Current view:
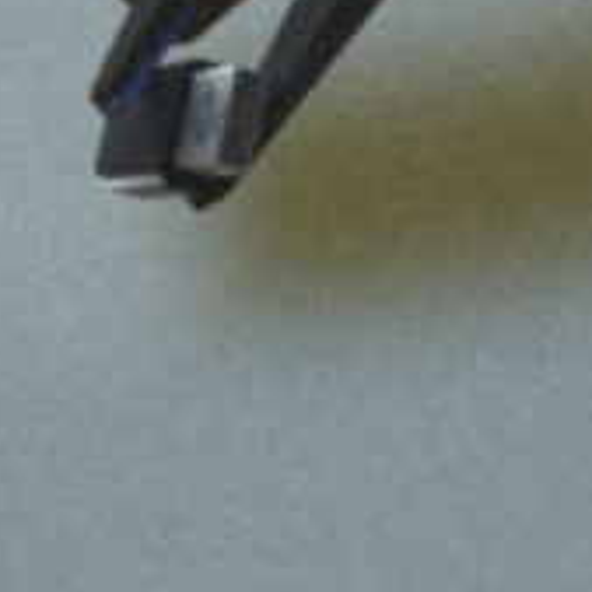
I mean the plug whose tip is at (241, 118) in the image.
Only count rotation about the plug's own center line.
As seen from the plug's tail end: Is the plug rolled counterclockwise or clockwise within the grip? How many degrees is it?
29° clockwise
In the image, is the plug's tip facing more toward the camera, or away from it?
toward
